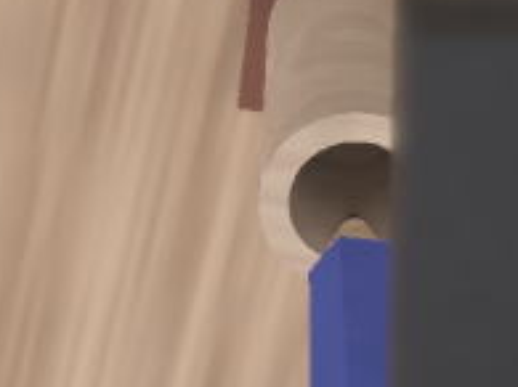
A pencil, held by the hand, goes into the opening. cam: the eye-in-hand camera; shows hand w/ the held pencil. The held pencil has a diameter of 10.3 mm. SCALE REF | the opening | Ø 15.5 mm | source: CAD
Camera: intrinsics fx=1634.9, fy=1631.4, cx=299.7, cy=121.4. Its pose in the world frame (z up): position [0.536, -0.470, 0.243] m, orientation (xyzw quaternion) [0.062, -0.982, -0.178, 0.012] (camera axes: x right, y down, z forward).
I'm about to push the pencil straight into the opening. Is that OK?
Yes. It's lined up and straight, so slide it straight in.

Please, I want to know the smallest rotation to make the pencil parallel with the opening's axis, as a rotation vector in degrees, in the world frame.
[0, 0, 0]

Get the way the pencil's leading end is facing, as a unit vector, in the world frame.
[0.00, 0.00, -1.00]

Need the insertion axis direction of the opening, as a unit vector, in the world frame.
[0.00, 0.00, -1.00]

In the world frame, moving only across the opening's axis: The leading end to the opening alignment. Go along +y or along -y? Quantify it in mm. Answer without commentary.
+y, 0.6 mm

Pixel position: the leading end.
[353, 217]

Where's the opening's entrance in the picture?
[355, 203]

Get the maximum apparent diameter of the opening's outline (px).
134 px

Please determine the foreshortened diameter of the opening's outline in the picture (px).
122 px

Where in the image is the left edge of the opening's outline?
[288, 209]

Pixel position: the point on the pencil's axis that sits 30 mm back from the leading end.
[363, 344]

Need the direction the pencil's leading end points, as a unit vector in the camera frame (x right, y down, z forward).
[0.00, -0.35, 0.94]

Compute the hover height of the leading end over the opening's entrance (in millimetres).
5.2 mm

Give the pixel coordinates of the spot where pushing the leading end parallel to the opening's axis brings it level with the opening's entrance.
[351, 198]
